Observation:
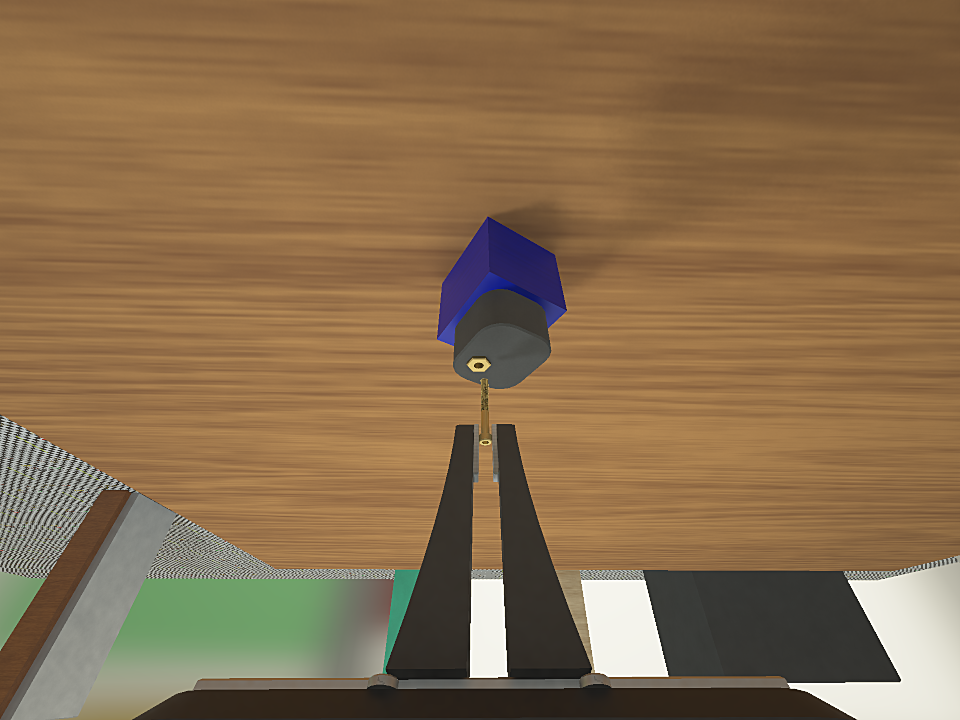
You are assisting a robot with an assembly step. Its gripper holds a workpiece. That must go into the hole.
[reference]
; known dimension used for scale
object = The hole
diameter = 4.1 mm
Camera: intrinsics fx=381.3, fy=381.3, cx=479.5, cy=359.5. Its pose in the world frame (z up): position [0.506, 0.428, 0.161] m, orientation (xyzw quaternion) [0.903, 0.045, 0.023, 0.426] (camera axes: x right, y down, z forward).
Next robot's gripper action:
Shift the workpiece 2.2 mm left and 1.4 mm away from the camera. Then slide it straight in.
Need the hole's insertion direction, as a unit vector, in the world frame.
[0.00, 0.00, -1.00]
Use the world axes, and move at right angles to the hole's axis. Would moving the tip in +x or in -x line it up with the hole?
-x
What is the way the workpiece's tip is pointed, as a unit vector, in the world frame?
[0.00, -0.01, -1.00]
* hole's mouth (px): [478, 365]
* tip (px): [484, 380]
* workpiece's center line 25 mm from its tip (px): [485, 436]
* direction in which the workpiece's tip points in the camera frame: [-0.01, -0.77, 0.64]
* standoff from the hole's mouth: 8.6 mm
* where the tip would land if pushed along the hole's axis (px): [484, 363]
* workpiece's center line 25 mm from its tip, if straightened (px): [485, 437]
